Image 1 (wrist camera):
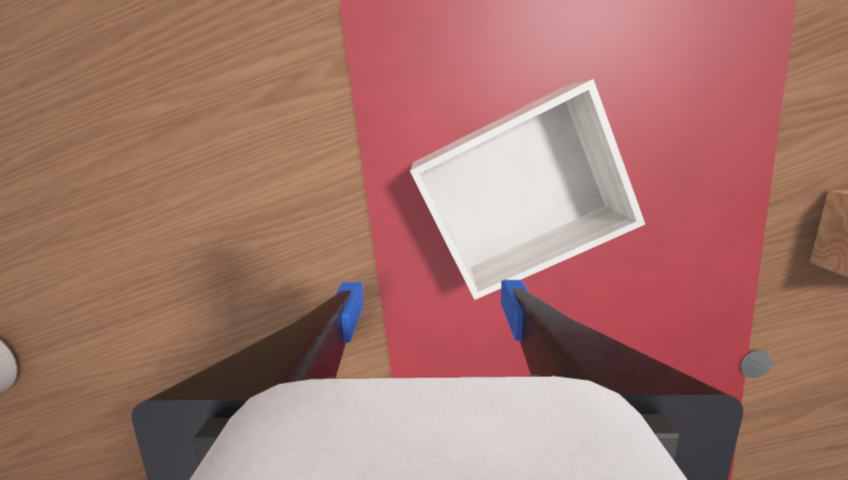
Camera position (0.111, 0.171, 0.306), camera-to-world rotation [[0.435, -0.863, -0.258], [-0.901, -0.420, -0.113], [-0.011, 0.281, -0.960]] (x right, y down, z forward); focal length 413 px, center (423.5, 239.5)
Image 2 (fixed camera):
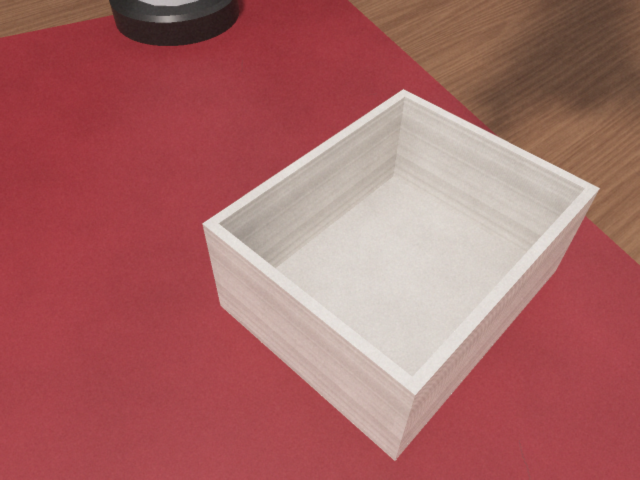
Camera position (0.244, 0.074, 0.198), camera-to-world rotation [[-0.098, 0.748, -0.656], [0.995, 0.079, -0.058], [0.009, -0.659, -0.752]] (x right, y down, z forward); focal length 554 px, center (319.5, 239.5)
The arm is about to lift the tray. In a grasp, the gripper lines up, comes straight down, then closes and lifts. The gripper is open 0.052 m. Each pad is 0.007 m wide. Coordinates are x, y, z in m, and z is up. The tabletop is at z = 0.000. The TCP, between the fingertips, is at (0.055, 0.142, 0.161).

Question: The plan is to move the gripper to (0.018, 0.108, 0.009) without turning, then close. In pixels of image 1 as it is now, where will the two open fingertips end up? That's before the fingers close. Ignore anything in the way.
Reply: (415, 271) and (483, 269)

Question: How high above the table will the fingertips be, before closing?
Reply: 0.009 m

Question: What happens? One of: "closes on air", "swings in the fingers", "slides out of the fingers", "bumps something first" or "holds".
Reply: bumps something first

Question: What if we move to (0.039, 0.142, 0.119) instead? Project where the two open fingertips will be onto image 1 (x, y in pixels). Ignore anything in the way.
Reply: (363, 284) and (470, 283)

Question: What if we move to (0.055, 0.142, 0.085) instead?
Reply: (384, 238) and (477, 236)

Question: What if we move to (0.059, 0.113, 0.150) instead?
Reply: (437, 302) and (564, 300)

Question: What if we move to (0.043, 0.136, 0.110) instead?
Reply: (380, 277) and (482, 275)
